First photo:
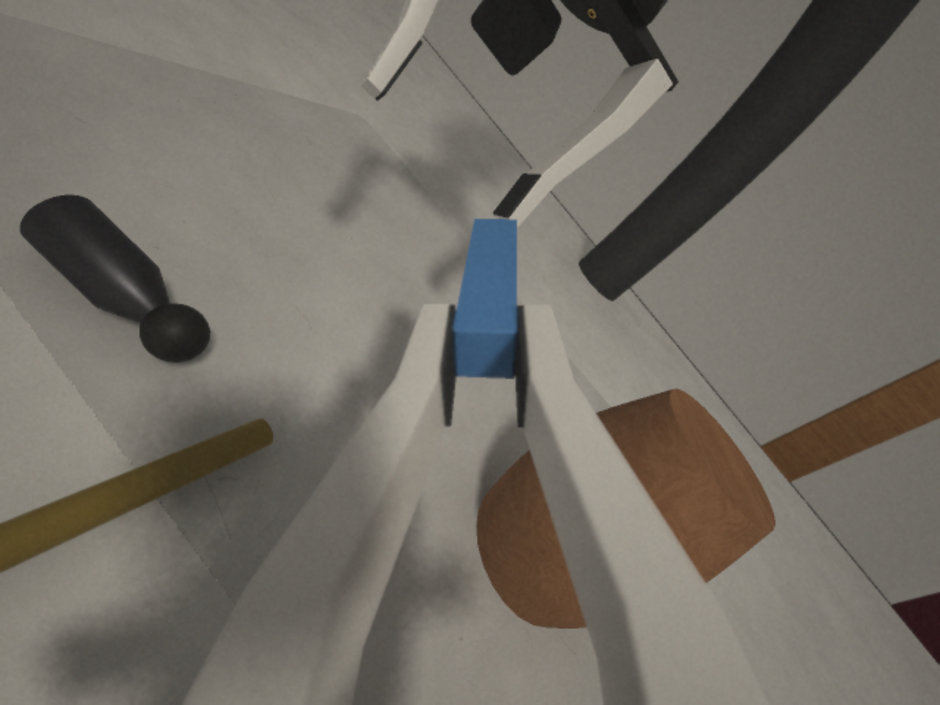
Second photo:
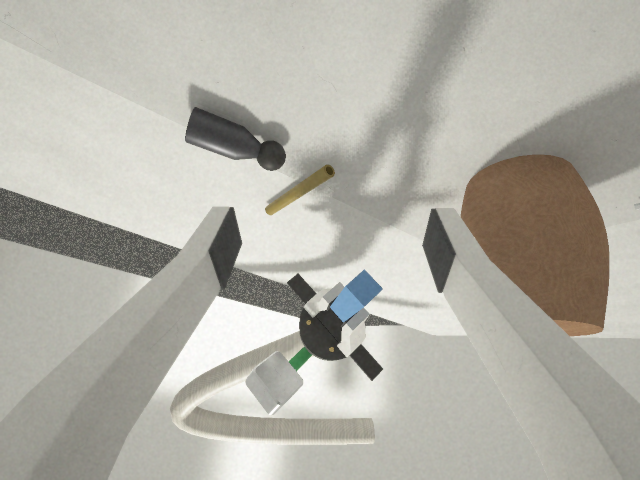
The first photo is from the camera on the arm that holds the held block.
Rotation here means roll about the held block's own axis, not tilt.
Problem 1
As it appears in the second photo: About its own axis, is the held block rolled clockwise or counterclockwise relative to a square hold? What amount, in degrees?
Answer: 0.0 deg
